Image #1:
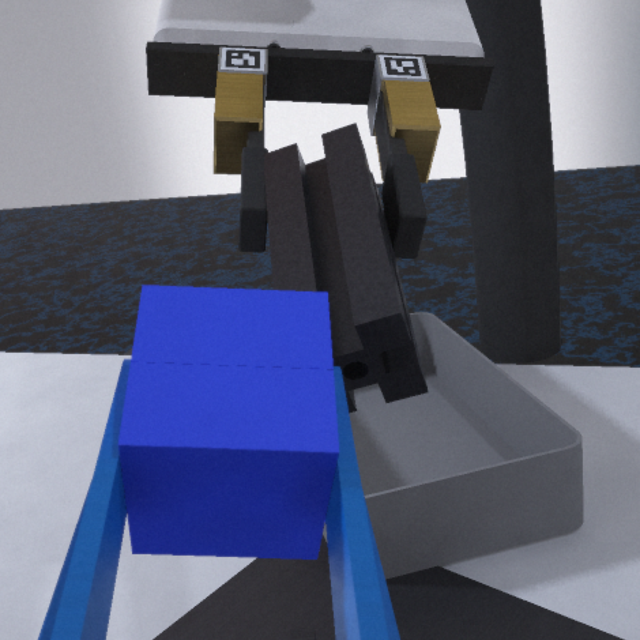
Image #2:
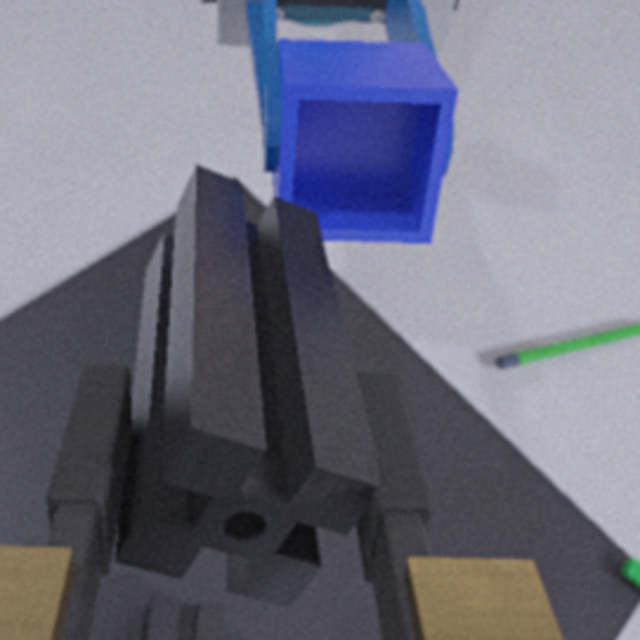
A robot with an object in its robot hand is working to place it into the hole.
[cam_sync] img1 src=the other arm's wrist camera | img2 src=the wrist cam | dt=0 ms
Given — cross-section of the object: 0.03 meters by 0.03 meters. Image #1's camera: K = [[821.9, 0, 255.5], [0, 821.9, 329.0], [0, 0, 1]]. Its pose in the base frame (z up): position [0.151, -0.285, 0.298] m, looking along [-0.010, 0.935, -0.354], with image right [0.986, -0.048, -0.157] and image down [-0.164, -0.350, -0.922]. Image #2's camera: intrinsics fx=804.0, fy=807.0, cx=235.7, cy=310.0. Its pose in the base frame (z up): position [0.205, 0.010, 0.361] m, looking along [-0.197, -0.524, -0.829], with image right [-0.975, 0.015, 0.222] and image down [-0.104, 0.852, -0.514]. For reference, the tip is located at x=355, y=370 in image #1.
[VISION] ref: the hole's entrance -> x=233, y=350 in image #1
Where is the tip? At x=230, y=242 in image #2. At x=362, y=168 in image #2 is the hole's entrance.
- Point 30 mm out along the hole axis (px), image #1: x=236, y=261
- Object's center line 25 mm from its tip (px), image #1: x=344, y=301
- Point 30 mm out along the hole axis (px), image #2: x=380, y=226
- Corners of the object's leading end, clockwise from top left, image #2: x=196, y=163, x=317, y=212, x=260, y=312, x=146, y=270
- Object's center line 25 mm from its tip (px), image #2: x=233, y=302
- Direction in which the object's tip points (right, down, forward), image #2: [-0.03, -0.57, 0.82]
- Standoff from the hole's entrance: 9 mm
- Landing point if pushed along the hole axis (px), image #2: x=230, y=225
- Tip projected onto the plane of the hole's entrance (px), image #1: x=358, y=399

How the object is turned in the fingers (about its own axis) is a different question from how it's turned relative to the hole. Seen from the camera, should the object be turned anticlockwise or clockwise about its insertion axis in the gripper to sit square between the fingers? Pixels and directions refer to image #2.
Anticlockwise

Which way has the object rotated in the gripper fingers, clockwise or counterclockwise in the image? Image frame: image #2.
Clockwise

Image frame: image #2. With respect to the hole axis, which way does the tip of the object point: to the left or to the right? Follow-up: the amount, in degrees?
2° left

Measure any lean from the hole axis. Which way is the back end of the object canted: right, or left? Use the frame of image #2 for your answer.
It's canted right.

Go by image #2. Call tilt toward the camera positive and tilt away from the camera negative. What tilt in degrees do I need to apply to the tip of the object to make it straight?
-2°

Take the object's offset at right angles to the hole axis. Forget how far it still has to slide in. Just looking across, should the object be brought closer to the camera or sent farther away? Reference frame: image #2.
closer

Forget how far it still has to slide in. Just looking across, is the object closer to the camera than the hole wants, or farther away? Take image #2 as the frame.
farther away

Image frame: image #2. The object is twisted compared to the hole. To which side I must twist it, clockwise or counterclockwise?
Counterclockwise

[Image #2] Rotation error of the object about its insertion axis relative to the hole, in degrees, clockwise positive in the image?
+23

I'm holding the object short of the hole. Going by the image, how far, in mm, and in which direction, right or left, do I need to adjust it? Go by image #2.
32 mm, right

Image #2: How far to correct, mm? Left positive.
-32 mm

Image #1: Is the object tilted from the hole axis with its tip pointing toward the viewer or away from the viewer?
Toward

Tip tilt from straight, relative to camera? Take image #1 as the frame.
2° toward the camera.
